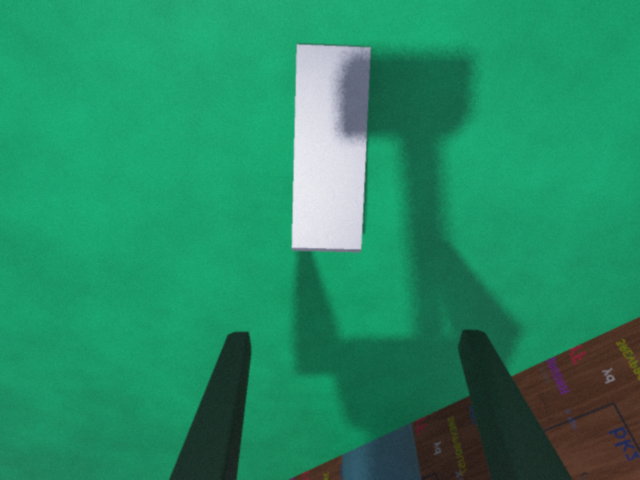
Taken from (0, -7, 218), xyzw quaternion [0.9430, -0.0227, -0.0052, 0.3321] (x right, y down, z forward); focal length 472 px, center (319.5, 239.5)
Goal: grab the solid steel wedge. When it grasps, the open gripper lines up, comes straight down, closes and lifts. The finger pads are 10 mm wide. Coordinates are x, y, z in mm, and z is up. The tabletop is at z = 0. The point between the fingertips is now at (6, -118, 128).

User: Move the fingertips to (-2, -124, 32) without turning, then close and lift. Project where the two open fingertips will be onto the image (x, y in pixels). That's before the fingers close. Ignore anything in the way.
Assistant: (259, 185) and (392, 184)

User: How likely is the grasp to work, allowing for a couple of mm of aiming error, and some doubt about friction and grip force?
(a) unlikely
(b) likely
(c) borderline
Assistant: c

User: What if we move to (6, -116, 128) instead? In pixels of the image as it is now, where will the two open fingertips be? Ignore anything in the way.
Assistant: (249, 338) and (460, 336)
